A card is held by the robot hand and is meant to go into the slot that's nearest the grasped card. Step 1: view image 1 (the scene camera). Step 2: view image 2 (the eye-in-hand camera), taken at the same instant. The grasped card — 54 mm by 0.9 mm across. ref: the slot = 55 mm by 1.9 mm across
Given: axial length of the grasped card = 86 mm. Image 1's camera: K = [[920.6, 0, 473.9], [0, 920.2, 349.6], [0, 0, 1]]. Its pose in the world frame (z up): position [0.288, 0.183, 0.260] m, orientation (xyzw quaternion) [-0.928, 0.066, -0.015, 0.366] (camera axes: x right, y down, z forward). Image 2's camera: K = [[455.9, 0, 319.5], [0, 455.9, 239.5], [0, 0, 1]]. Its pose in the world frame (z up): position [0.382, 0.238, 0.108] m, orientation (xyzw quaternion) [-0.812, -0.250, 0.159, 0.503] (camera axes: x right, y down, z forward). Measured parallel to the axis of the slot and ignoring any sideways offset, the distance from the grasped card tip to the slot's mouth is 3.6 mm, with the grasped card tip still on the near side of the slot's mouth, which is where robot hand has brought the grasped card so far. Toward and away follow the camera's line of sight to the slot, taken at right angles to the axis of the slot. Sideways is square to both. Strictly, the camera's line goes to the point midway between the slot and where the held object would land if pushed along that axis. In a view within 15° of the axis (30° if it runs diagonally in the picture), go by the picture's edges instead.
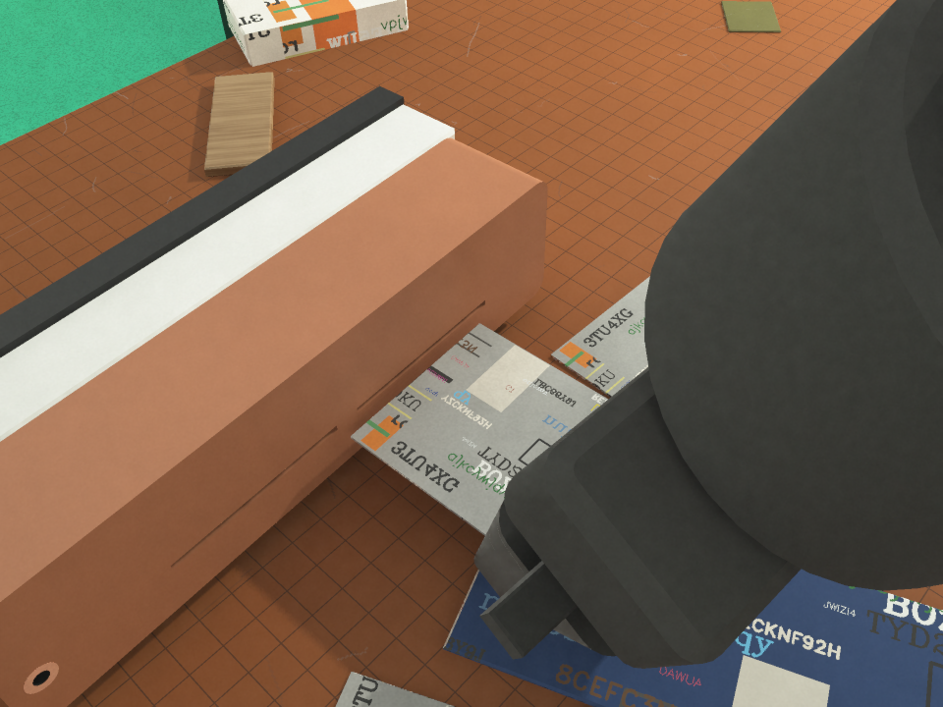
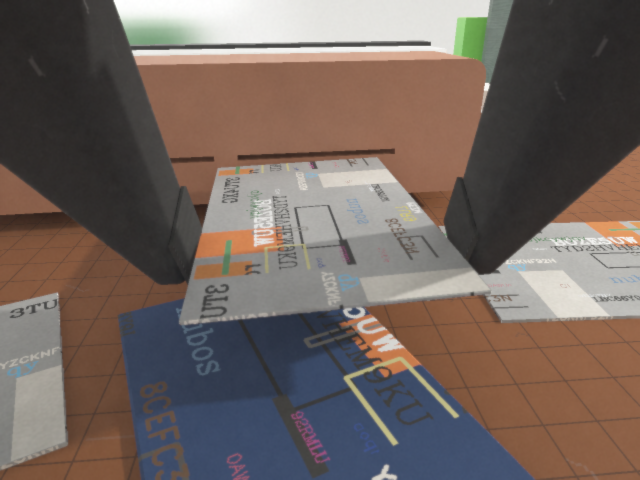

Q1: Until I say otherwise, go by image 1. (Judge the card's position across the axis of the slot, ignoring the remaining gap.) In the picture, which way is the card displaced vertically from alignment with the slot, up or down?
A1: Down
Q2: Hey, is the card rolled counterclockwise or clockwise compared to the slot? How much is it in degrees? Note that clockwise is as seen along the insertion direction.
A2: 1° counterclockwise
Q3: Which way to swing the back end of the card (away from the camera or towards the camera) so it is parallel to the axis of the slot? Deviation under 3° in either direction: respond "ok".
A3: ok
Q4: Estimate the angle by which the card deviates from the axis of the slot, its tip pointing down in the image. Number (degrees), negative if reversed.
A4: 0
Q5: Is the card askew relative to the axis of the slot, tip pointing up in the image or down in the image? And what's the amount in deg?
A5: 0°
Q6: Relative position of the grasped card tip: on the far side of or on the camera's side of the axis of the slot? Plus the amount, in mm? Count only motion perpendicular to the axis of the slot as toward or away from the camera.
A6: 2 mm to the camera's side
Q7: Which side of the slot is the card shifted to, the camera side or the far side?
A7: The camera side, 2 mm.
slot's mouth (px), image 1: (424, 353)
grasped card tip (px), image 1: (418, 377)
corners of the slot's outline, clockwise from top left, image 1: (358, 407), (484, 300), (484, 305), (359, 411)
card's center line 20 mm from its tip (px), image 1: (471, 412)
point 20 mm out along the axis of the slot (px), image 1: (477, 386)
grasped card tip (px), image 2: (298, 163)
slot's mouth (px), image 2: (317, 154)
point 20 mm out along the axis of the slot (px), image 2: (326, 172)
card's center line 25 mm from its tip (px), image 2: (306, 188)
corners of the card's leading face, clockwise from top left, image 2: (222, 167), (372, 157), (372, 159), (222, 170)
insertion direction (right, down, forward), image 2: [-0.13, -0.44, 0.89]
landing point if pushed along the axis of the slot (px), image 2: (297, 160)
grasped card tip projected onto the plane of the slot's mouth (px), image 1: (408, 371)
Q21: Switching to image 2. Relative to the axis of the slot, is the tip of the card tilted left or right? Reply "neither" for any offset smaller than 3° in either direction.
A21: neither
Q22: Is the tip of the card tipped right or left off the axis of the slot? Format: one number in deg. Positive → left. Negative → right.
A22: 0
